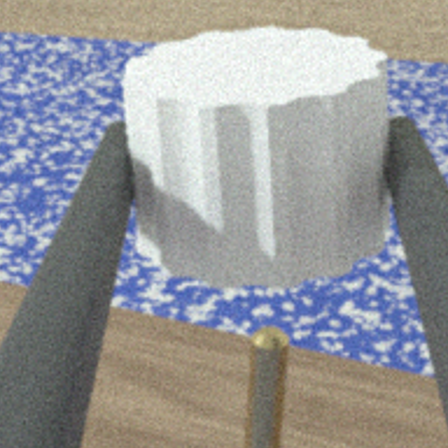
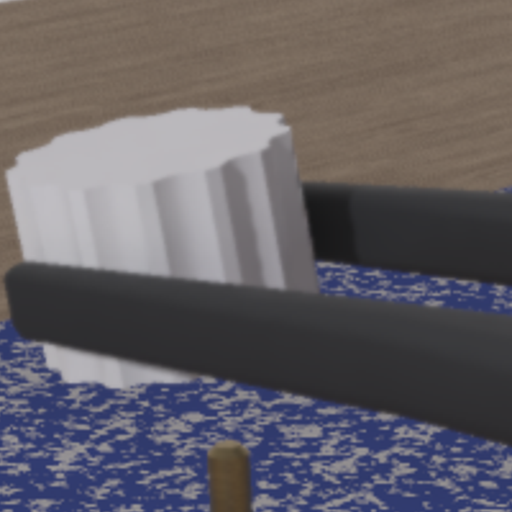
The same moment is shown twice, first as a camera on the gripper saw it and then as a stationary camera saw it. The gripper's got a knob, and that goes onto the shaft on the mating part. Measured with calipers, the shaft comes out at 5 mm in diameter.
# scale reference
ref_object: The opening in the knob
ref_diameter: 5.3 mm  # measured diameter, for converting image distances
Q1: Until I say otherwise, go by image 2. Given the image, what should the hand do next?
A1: Tilt the knob's top 7° to the right, pivoting on its leading end. Shift the knob 4.1 mm to the right and 1.7 mm toward the viewer. Then guide it straight on.
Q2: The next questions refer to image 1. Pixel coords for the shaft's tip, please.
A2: [270, 331]
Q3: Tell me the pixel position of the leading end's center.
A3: [263, 232]
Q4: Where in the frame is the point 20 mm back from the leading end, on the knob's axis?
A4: [255, 87]
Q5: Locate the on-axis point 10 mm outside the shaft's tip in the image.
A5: [275, 266]
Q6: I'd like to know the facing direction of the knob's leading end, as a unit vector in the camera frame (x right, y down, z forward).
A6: [0.06, 0.94, 0.35]
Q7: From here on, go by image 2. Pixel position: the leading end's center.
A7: [186, 338]
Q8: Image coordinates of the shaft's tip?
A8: [227, 444]
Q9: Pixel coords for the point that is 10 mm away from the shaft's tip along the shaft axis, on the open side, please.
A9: [223, 362]
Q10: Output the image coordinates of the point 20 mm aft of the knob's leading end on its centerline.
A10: [153, 173]
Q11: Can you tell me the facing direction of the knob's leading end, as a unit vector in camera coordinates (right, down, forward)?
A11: [0.13, 0.92, 0.38]
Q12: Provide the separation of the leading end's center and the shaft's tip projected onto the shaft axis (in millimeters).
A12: 12.6 mm
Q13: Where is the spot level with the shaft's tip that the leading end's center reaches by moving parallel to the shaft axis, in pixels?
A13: [192, 441]
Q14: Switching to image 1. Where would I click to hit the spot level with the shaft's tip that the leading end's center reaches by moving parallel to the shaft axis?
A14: [257, 314]
